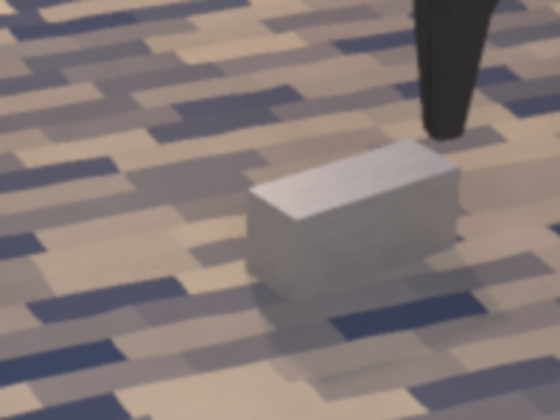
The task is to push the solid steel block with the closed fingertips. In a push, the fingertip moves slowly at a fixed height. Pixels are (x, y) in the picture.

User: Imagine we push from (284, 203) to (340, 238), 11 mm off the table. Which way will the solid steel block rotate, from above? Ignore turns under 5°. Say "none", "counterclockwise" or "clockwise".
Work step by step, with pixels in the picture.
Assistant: In the picture, it goes mostly right.
The center of mass is at (353, 218). Projected to the push's height, it's at (352, 231).
The push's line passes below the center of mass.
Pushing right, below the center of mass, turns it counterclockwise.
Answer: counterclockwise
